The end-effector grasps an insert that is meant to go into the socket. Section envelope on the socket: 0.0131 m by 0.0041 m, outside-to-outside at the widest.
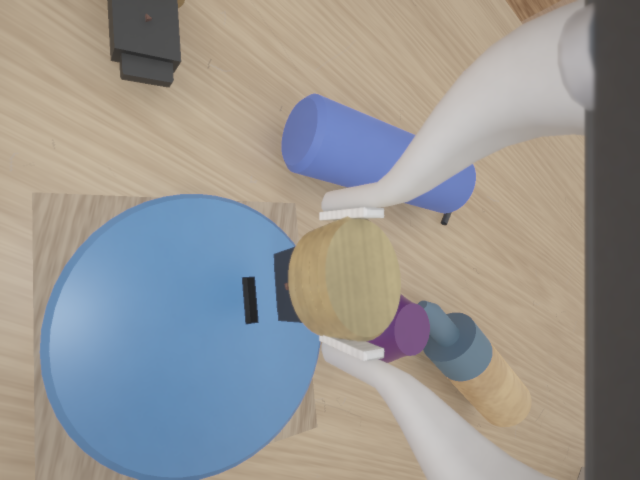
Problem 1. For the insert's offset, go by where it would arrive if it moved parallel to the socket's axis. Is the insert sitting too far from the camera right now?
Yes

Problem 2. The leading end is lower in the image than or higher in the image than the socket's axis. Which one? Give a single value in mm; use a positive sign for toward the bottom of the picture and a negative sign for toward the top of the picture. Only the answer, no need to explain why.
-2.6

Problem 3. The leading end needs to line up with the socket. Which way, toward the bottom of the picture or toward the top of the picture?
Down

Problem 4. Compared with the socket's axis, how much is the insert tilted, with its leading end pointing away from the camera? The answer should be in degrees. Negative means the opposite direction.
7

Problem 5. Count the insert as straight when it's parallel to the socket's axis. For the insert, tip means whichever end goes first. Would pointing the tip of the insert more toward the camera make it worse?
No

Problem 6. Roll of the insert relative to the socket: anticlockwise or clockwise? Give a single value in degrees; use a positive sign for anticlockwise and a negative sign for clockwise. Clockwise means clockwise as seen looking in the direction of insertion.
-1

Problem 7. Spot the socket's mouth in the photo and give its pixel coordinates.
[250, 300]

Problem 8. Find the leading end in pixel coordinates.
[281, 287]

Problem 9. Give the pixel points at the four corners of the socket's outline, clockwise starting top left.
[241, 277], [254, 276], [258, 322], [245, 324]

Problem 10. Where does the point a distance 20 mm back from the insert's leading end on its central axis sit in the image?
[315, 282]

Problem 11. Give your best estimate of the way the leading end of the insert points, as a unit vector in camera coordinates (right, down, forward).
[-0.44, 0.16, 0.88]

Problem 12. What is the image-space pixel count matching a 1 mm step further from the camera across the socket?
3.3

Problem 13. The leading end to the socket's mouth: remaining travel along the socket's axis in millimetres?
11.8 mm

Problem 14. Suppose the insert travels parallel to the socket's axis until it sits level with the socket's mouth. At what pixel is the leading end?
[261, 289]

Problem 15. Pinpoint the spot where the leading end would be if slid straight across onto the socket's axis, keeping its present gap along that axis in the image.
[269, 298]
